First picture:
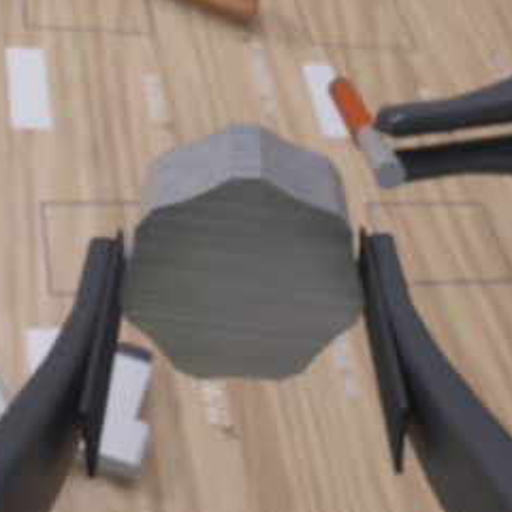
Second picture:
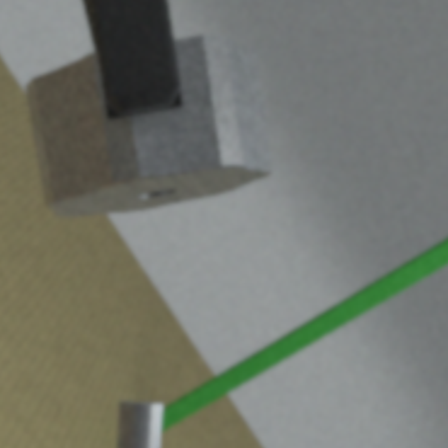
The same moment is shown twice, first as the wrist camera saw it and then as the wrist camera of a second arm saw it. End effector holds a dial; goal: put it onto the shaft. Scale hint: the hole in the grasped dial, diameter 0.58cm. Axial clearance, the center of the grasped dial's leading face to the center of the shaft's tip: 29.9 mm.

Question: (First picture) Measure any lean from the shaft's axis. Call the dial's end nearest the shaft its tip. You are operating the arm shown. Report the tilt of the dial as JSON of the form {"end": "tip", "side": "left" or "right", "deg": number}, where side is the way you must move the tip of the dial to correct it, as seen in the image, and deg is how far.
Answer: {"end": "tip", "side": "left", "deg": 3}
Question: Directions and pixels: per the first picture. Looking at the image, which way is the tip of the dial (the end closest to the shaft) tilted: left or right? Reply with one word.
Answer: right
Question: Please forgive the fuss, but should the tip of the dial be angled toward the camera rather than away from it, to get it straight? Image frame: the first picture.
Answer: No
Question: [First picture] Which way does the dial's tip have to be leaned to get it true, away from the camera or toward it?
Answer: Away
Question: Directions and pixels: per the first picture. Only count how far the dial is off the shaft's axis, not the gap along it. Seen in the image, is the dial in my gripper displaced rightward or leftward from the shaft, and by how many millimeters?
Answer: Leftward, 26.0 mm
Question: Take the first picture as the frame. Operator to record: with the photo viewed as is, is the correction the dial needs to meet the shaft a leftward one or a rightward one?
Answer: Rightward
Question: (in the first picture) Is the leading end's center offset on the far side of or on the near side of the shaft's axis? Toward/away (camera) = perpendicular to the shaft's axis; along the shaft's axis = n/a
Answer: Near side
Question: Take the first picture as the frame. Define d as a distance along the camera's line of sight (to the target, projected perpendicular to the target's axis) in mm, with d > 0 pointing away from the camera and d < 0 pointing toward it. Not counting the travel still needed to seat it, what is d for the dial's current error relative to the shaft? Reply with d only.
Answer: -8.3
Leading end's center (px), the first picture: (241, 223)
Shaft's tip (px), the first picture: (389, 175)
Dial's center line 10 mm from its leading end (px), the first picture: (242, 258)
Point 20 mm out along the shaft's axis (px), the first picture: (408, 207)
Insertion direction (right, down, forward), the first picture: [0.00, -0.25, 0.97]
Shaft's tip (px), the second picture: (140, 402)
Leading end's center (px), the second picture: (157, 193)
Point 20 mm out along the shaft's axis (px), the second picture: (150, 243)
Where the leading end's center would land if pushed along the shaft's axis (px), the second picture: (145, 394)
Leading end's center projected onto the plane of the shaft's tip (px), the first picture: (241, 173)
